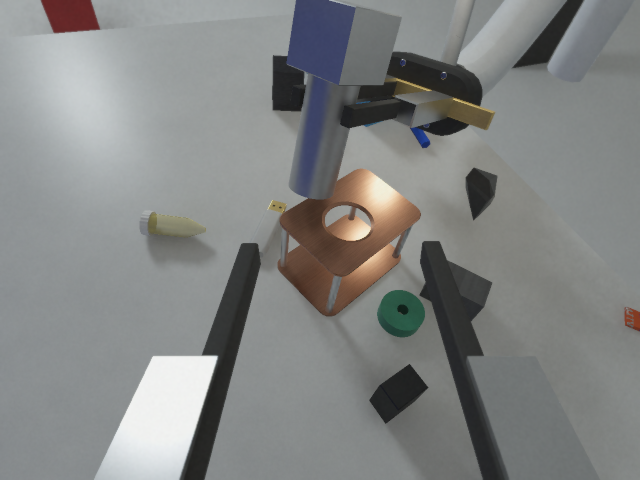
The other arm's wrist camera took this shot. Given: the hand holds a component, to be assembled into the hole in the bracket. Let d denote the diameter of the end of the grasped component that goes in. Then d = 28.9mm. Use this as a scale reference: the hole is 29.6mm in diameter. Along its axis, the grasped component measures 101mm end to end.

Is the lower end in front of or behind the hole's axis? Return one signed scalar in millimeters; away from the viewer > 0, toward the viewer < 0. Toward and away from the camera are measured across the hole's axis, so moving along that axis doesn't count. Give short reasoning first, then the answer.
Lower end at (311, 188), hole at (348, 221)
Gap along the axis ≈ 11.3 mm
Pushed straight in, it lands at (309, 200)
Its miss has a component of 12.9 px away from the viewer
Scale that way ≈ 1.16 px/mm
Offset = 12.9 / 1.16 = 11.1 mm
Final answer: +11.1
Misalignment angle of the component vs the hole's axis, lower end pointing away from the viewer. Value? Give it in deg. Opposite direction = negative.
-20
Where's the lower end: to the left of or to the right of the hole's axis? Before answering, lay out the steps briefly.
Lower end at (311, 188), hole at (348, 221)
Gap along the axis ≈ 11.3 mm
Pushed straight in, it lands at (309, 200)
Its miss has a component of 41.7 px to the left
Scale that way ≈ 1.57 px/mm
Offset = 41.7 / 1.57 = 26.6 mm
Final answer: Left
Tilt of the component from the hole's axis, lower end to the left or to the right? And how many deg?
Left, 3 degrees
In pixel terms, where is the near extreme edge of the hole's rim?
(345, 239)
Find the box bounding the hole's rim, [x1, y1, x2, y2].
[325, 203, 371, 239]
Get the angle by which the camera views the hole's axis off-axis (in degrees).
42 degrees
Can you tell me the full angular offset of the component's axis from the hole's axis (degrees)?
20 degrees
